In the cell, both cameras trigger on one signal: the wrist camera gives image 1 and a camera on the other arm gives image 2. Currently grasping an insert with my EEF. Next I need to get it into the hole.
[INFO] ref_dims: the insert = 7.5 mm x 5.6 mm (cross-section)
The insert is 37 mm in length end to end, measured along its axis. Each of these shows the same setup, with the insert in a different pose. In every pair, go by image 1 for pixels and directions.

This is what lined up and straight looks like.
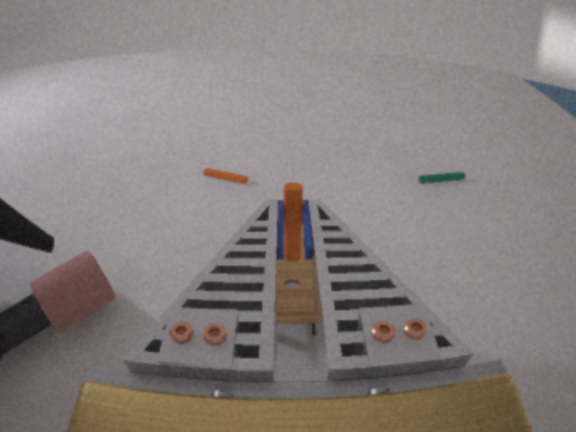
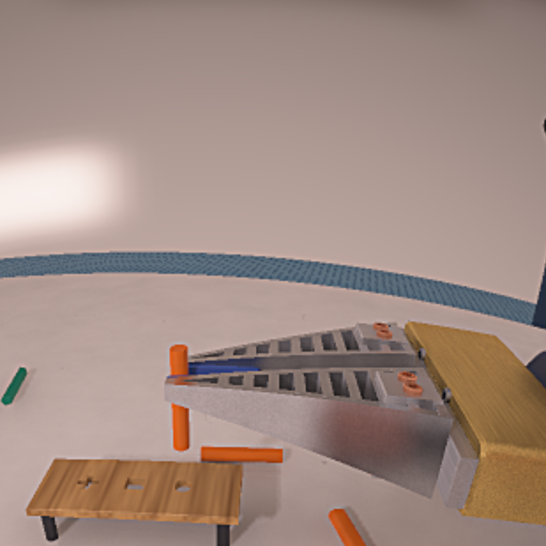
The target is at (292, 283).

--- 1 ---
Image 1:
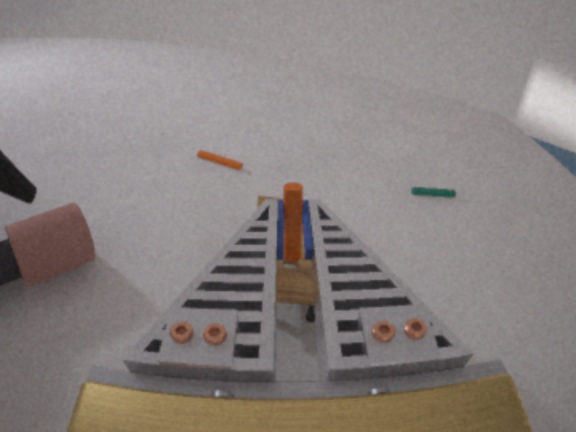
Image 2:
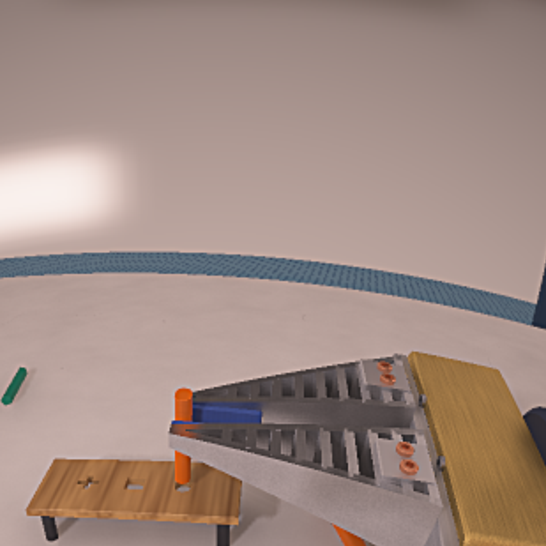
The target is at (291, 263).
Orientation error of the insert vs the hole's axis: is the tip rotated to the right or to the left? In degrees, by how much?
right, 9°

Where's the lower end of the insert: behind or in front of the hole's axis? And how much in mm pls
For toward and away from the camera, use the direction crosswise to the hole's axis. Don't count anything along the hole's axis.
0.0 mm

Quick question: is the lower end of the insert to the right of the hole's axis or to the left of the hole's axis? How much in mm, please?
0.0 mm
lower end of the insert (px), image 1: (292, 257)
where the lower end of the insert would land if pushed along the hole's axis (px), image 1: (291, 263)
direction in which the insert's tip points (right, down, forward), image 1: [0.00, 0.83, 0.55]

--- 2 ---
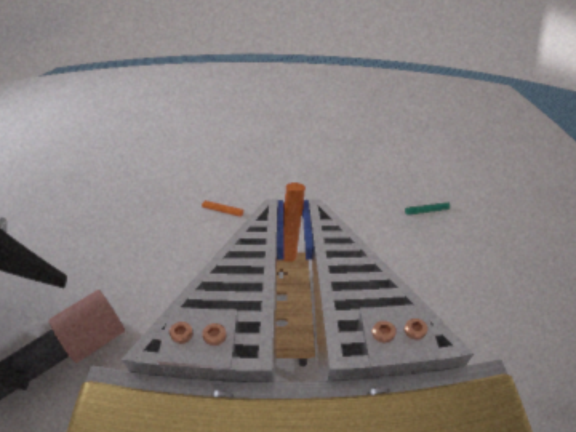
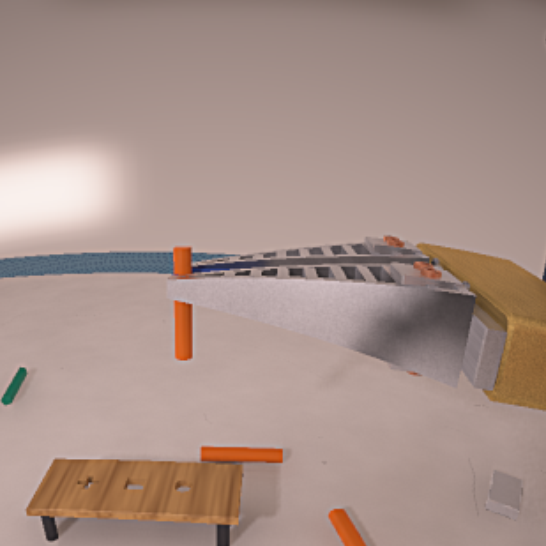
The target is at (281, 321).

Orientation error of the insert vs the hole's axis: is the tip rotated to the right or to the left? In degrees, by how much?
left, 5°

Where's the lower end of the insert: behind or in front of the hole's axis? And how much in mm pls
in front, 1.1 mm

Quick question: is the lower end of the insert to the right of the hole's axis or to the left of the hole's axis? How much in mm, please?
right, 3.8 mm
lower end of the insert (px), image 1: (288, 257)
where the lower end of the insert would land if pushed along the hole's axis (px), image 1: (288, 323)
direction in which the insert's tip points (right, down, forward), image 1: [-0.08, 0.83, 0.55]

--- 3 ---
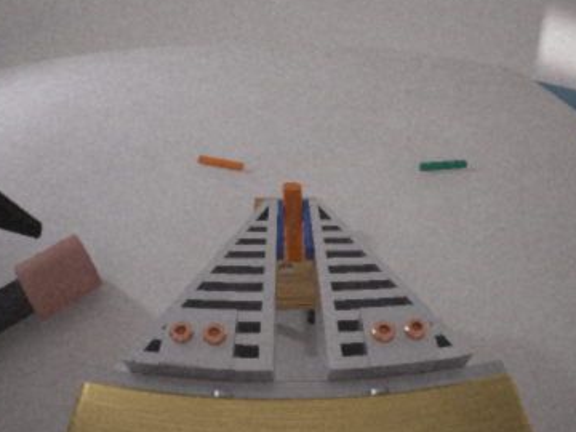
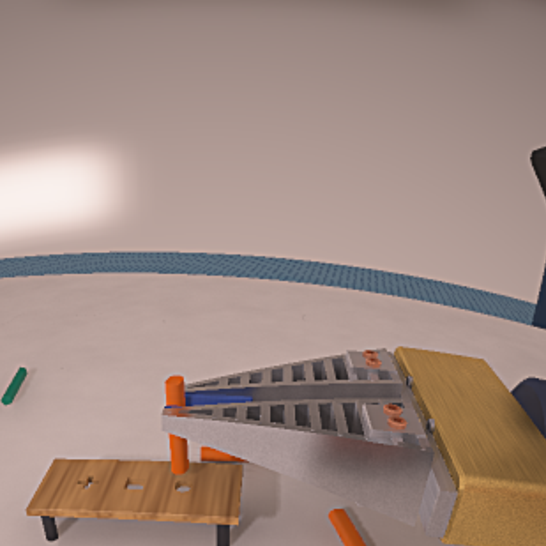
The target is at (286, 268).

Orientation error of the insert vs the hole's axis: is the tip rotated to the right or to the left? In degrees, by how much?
right, 3°

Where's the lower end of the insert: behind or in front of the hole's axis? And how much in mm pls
behind, 1.5 mm

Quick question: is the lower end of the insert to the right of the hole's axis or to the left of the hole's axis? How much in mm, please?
right, 3.7 mm
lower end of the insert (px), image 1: (295, 258)
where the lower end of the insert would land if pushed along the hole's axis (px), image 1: (295, 265)
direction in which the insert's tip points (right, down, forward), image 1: [0.05, 0.84, 0.54]

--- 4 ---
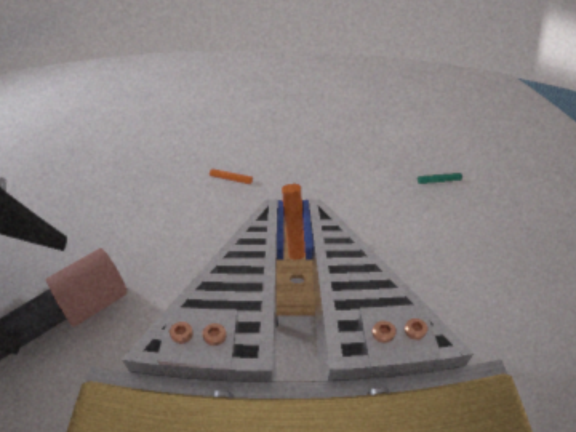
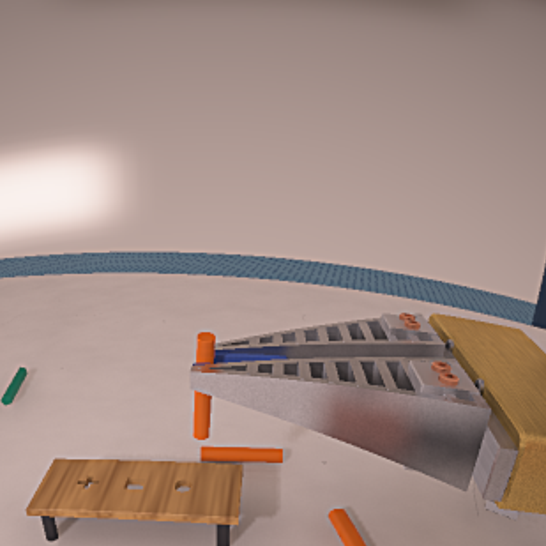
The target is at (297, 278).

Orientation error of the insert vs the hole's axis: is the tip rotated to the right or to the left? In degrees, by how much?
right, 4°

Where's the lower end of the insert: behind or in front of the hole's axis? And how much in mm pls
in front, 7.0 mm

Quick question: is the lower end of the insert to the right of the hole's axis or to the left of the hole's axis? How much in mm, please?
left, 0.5 mm
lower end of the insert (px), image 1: (296, 255)
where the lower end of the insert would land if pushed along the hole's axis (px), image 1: (296, 288)
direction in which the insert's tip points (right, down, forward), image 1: [0.08, 0.80, 0.60]
